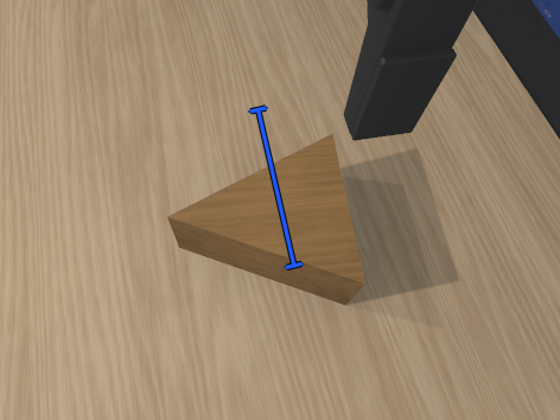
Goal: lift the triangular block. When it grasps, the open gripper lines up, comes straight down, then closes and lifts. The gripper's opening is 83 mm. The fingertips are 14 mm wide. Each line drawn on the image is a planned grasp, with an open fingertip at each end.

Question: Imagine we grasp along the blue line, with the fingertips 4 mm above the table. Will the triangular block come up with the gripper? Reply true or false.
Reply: false
